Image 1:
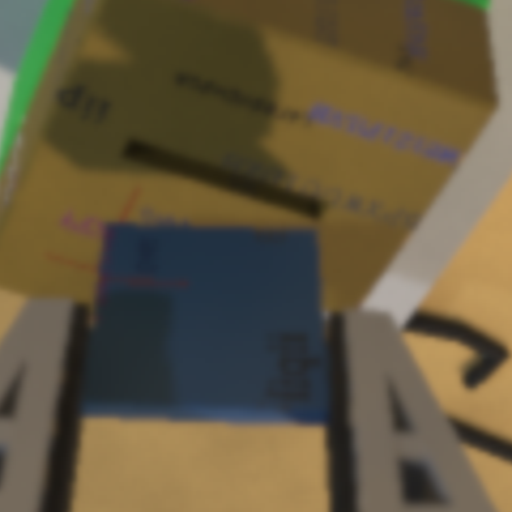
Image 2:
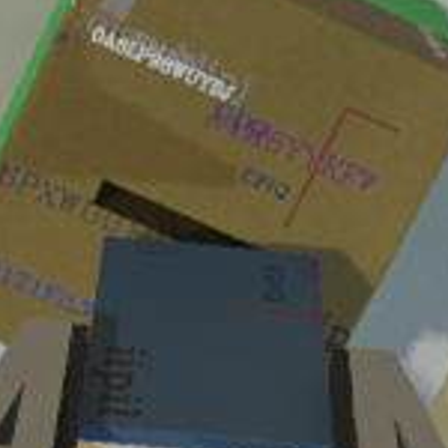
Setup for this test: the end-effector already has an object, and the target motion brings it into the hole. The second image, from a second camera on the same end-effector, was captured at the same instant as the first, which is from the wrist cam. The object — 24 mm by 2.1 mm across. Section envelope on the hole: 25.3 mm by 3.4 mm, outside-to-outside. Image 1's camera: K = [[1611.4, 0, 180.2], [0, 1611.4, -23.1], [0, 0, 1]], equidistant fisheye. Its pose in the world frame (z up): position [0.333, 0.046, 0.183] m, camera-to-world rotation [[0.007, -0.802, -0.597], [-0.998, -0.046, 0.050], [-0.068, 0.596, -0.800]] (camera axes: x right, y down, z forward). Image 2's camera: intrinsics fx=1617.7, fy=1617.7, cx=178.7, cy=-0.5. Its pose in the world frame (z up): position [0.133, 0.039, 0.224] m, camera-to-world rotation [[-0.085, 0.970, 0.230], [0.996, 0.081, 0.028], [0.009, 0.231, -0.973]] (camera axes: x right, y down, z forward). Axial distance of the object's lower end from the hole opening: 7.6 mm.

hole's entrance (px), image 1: (226, 180)
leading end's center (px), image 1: (211, 232)
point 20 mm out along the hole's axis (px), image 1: (217, 308)
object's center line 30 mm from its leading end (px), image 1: (204, 402)
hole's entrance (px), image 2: (196, 234)
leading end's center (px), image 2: (210, 252)
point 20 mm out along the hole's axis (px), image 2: (200, 306)
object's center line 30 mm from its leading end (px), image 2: (204, 430)
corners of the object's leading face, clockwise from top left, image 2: (104, 234), (318, 254), (316, 270), (102, 250)
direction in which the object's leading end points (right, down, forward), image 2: [0.04, -0.42, 0.91]
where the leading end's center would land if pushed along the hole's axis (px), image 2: (208, 227)
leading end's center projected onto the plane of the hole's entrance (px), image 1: (214, 186)
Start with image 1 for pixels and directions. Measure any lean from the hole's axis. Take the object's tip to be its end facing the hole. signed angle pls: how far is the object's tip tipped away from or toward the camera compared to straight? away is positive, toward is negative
+11.8°
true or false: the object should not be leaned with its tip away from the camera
true
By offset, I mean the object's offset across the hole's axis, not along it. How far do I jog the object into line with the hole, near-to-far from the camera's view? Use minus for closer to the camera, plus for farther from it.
-1 mm
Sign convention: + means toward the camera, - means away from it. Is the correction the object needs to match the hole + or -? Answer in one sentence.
The correction is +.
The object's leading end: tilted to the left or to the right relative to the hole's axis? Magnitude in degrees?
left, 1.3°
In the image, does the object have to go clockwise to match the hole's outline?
Yes.
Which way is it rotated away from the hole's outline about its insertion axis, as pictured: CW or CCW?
CCW
